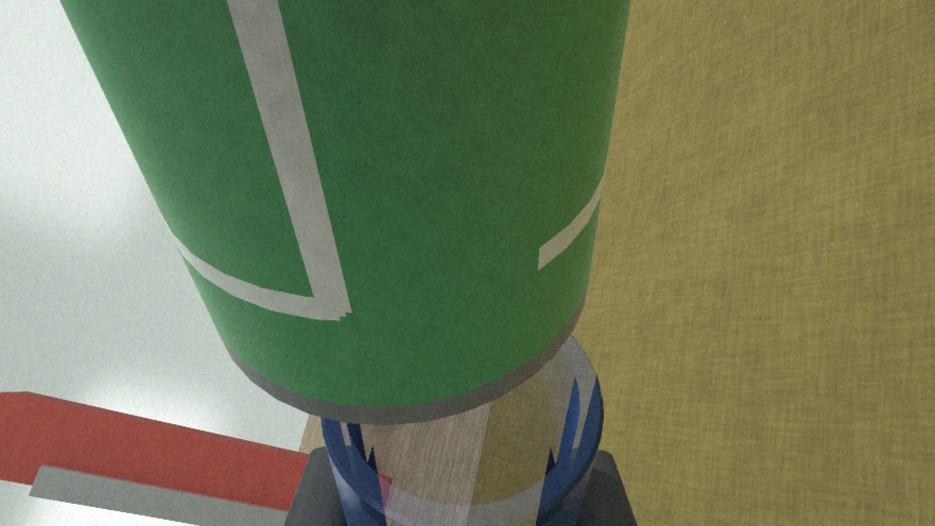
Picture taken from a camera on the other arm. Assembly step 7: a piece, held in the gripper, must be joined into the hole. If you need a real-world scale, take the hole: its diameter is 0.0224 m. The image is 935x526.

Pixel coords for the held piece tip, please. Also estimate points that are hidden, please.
[403, 265]
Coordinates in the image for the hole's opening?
[462, 390]
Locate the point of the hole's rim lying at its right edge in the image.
[578, 386]
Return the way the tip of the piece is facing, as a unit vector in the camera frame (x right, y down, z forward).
[0.04, 0.72, 0.69]
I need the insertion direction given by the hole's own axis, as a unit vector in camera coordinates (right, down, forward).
[0.00, 0.73, 0.69]
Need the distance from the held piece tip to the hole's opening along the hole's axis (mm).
26
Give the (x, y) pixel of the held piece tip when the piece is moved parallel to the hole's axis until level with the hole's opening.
[420, 480]
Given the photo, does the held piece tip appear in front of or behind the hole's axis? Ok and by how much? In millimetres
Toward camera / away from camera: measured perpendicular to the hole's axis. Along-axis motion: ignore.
9 mm in front
